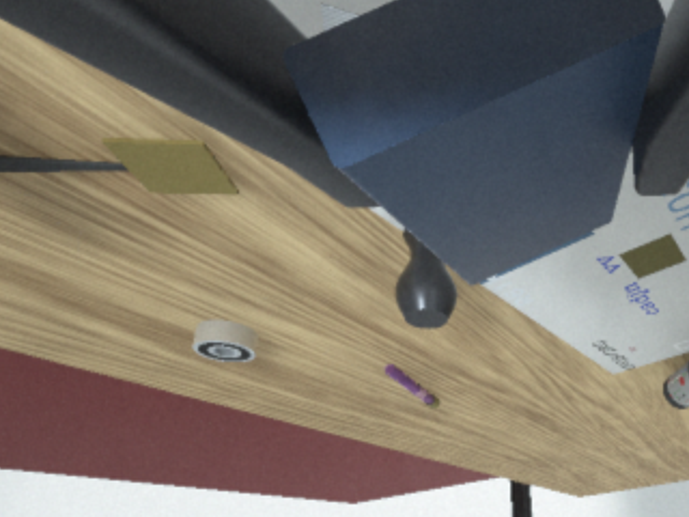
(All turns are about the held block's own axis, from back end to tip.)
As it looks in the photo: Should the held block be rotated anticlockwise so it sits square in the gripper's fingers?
No
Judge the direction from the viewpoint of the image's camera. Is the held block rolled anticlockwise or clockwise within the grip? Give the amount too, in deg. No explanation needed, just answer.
22° anticlockwise
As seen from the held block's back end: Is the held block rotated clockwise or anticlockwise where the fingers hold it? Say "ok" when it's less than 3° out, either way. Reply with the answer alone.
Anticlockwise
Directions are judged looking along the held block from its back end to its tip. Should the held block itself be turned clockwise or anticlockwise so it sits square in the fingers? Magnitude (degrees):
22° clockwise
